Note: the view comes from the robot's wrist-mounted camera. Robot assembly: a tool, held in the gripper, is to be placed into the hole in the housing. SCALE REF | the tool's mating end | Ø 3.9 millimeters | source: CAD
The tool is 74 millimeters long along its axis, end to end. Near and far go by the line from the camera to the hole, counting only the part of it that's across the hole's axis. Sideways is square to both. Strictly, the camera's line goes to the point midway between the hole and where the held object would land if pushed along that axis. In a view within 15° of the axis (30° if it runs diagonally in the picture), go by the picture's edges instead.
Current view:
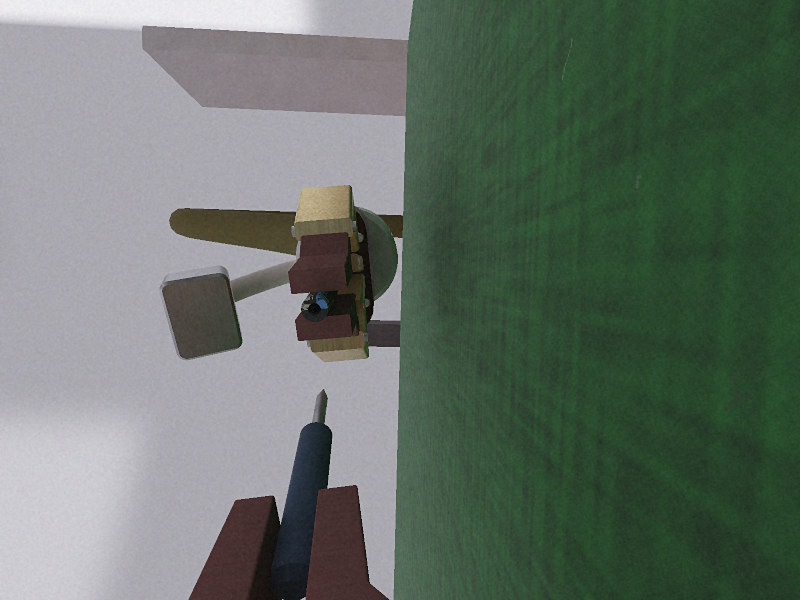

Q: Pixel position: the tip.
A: [323, 389]

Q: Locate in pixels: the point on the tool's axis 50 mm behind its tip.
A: [306, 496]

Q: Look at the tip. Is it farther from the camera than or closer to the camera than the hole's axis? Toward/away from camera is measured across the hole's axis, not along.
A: Farther

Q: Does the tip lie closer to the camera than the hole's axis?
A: No

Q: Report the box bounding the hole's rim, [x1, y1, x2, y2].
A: [308, 303, 320, 315]

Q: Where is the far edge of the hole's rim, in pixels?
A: [312, 314]

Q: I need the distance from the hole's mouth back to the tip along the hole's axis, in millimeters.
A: 3.3 mm

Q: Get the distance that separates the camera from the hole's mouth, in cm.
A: 14.9 cm

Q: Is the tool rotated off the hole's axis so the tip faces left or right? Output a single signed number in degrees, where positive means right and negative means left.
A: -5

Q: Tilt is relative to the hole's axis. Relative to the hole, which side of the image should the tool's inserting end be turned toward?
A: Right

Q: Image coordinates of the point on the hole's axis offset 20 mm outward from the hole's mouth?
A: [304, 326]

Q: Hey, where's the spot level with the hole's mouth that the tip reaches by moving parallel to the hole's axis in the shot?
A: [324, 385]

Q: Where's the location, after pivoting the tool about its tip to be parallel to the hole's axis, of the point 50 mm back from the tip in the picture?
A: [295, 481]

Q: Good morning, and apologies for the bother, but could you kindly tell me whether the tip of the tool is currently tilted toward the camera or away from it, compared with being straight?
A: Toward

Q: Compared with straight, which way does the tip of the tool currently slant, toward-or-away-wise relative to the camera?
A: Toward the camera

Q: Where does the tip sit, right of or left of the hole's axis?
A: Right

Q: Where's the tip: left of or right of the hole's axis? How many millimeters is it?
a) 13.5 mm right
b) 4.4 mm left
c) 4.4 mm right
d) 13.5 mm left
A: a

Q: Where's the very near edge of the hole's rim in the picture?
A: [316, 303]

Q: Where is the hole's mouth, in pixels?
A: [314, 309]

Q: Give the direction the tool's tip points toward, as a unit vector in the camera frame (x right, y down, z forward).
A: [-0.09, -0.31, 0.95]

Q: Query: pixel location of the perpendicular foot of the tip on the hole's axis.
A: [313, 311]

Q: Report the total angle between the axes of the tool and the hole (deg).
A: 6 degrees
